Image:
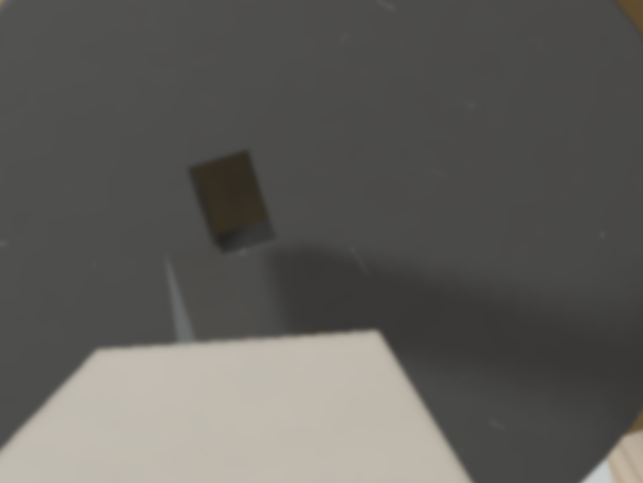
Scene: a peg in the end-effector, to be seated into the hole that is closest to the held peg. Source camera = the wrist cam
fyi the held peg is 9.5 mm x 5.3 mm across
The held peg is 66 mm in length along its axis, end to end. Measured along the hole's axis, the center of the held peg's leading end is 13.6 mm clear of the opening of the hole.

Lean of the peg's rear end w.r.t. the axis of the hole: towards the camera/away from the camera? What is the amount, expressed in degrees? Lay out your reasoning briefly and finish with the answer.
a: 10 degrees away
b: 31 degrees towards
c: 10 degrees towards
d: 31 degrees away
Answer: Tip at (198, 295)
10 mm back along its center line: (208, 323)
If it were straight, that would be at (199, 340)
The difference has a component of 15.8 px towards the camera
At about 9.53 px/mm, that's 15.8 / 9.53 = 1.7 mm
Its rear end leans asin(1.7 / 10) = 10° that way, so its tip points away from the camera
=> c
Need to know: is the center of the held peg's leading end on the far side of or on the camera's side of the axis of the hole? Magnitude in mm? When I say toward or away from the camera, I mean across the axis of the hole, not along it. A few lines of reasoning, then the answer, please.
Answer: Tip at (198, 295), hole at (233, 204)
Gap along the axis ≈ 13.6 mm
Pushed straight in, it lands at (196, 242)
Its miss has a component of 35.5 px away from the camera
Scale that way ≈ 8.54 px/mm
Offset = 35.5 / 8.54 = 4.2 mm
=> Far side, 4.2 mm
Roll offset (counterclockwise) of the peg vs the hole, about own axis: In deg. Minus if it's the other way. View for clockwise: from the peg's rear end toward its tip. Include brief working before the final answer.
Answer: Across its tip, its midline runs from (171, 299) to (224, 291)
Matched to the hole, that would run from (173, 303) to (223, 286)
So it's rolled about 11° clockwise
=> -11
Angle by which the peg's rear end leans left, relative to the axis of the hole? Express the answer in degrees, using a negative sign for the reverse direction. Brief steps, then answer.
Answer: Tip at (198, 295)
10 mm back along its center line: (208, 323)
If it were straight, that would be at (199, 340)
The difference has a component of 10.7 px right
At about 10.65 px/mm, that's 10.7 / 10.65 = 1.0 mm
Its rear end leans asin(1.0 / 10) = 6° that way, so its tip points left
=> -6
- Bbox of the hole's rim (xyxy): [189, 150, 276, 257]
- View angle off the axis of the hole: 22 degrees
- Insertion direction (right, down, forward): [-0.07, -0.35, 0.94]
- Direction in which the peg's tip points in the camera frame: [-0.16, -0.18, 0.97]
